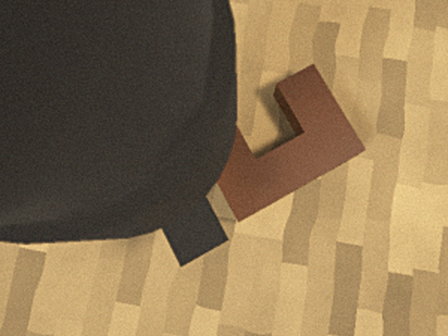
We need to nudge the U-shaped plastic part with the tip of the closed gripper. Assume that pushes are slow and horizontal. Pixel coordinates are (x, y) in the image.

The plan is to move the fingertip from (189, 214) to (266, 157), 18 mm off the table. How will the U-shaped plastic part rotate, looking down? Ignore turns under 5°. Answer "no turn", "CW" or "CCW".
no turn
